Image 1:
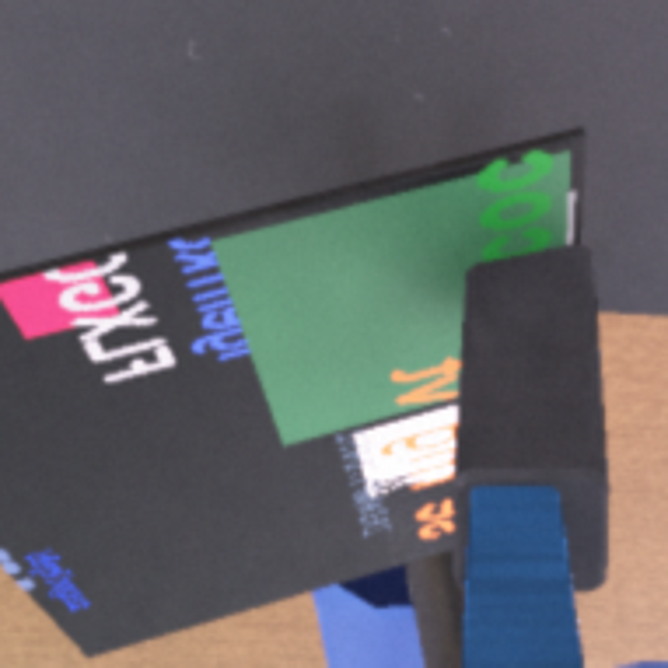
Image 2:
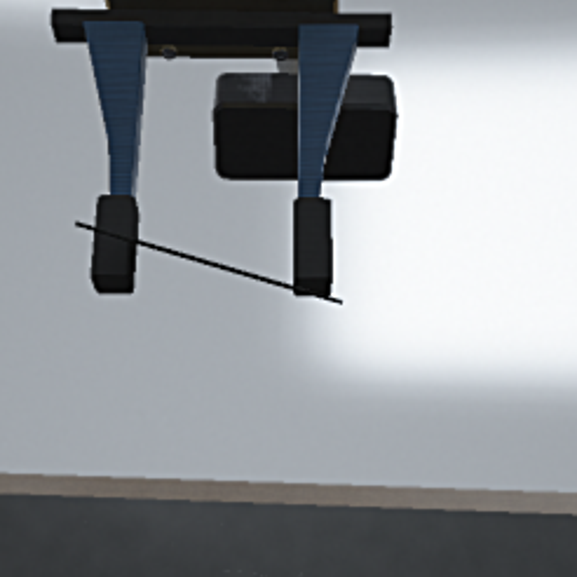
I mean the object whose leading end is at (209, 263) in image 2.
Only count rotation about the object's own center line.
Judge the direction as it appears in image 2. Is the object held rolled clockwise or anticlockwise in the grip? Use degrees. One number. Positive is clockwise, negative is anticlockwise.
16

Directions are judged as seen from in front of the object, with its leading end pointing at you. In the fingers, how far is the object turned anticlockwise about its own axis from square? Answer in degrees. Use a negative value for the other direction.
-16

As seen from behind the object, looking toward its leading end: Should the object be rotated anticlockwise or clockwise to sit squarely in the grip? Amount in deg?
Clockwise, 16°

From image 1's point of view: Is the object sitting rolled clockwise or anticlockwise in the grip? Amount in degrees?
Anticlockwise, 16°
